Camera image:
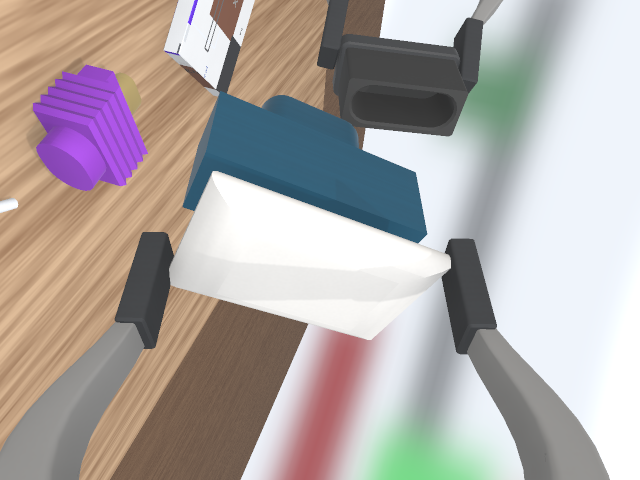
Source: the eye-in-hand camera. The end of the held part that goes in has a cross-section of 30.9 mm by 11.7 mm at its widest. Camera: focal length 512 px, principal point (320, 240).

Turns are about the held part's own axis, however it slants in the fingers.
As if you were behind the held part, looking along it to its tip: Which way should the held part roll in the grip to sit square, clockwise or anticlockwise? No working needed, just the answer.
Anticlockwise
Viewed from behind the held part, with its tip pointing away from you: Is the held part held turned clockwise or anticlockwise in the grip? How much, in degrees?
Clockwise, 25°
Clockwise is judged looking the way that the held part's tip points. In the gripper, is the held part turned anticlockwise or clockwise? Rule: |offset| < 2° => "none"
Clockwise
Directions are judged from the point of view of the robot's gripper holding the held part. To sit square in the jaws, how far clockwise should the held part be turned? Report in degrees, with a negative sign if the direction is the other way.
-25
